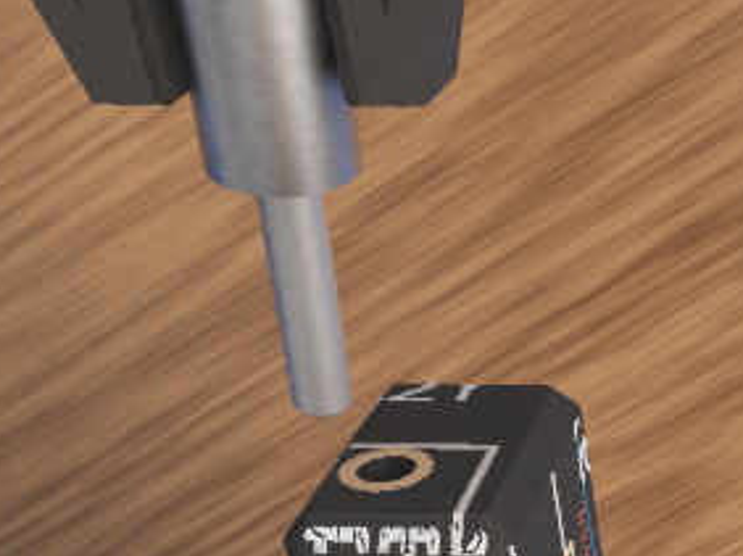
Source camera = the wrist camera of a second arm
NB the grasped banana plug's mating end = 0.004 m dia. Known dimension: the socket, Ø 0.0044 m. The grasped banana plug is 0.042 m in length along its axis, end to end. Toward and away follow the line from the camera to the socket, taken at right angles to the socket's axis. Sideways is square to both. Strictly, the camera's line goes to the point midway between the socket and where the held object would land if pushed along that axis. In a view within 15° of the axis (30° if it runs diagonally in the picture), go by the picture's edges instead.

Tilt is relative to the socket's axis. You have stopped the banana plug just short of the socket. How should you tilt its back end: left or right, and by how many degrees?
Left, 4°
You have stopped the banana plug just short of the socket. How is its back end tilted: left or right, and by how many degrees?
Right, 4°
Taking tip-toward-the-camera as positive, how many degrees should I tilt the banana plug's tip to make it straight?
9 degrees
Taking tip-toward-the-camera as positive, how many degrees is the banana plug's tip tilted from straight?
-9 degrees
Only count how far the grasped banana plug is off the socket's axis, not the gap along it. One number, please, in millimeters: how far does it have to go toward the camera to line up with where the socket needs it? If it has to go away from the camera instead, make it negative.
-2 mm
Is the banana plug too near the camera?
Yes
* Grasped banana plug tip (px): (323, 407)
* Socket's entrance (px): (386, 469)
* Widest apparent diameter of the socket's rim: 62 px
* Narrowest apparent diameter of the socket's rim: 26 px
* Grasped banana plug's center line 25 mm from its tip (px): (266, 51)
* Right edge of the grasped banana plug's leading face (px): (344, 404)
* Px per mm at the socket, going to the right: 14.3
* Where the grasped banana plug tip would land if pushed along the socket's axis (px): (343, 487)
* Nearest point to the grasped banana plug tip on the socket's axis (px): (368, 389)
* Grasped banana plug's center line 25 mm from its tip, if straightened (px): (233, 31)
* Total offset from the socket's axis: 4 mm
